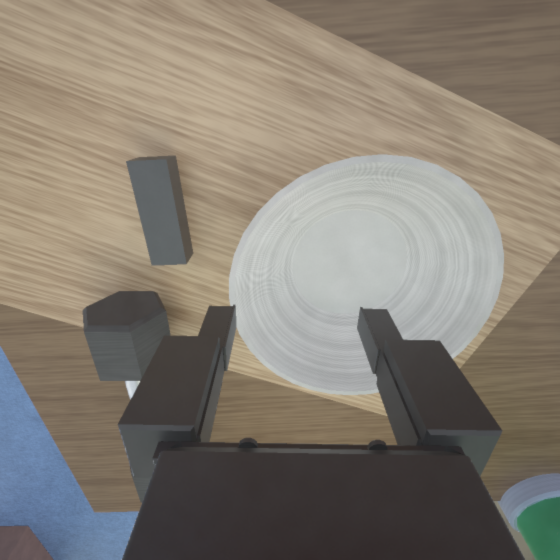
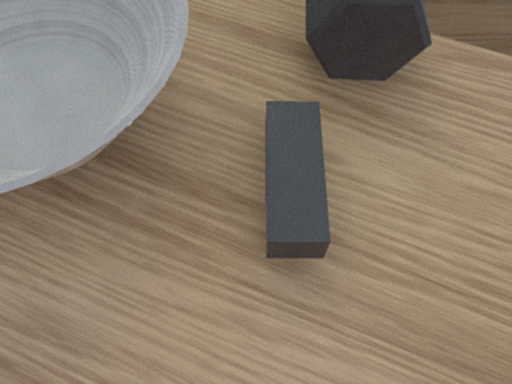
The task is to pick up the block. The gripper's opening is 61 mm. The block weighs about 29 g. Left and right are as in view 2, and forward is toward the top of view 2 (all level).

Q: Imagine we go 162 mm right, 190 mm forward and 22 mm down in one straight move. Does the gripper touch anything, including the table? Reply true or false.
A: false
